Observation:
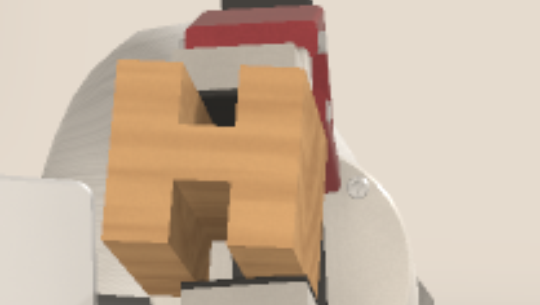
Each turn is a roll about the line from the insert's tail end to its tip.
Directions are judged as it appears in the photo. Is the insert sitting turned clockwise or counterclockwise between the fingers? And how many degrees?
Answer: 6 degrees clockwise

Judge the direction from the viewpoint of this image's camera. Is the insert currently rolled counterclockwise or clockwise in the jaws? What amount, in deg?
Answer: 6 degrees clockwise

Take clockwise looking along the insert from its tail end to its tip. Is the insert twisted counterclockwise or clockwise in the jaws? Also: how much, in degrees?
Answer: 6 degrees counterclockwise

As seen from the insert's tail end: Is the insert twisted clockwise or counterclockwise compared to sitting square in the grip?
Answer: counterclockwise
